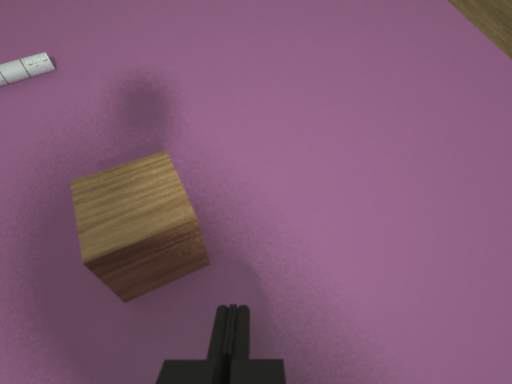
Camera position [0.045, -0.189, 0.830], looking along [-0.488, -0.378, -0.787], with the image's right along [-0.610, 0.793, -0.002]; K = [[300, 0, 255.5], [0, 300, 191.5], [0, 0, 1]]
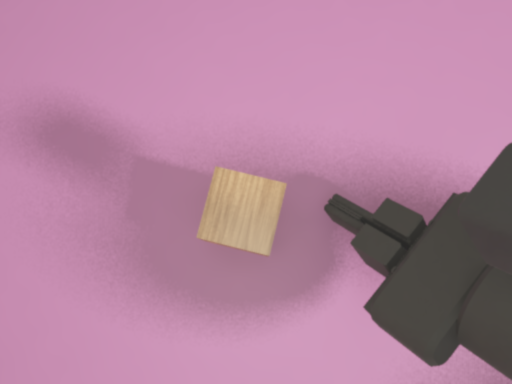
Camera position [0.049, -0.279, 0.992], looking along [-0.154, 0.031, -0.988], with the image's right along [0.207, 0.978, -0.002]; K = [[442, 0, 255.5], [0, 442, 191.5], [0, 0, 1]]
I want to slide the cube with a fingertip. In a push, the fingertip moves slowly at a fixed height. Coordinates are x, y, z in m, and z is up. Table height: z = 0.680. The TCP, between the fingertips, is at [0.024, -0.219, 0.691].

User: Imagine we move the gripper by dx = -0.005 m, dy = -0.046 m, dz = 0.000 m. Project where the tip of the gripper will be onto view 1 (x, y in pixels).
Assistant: [169, 257]

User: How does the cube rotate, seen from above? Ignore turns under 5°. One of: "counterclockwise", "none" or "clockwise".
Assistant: none

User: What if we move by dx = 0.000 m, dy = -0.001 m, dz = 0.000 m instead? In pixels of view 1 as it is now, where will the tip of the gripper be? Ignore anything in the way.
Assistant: [231, 322]
